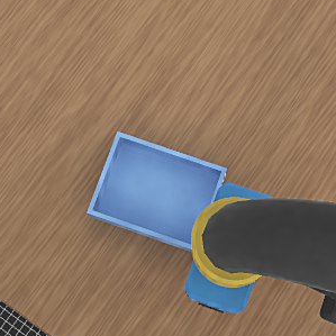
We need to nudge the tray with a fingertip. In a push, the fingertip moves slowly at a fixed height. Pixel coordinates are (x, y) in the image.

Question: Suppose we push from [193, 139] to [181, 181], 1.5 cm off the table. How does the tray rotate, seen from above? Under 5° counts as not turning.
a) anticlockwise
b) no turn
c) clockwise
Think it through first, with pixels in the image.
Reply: In the image, it goes mostly down.
The center of mass is at [158, 193].
The push's line passes right of the center of mass.
Pushing down, right of the center of mass, turns it clockwise.
Answer: c
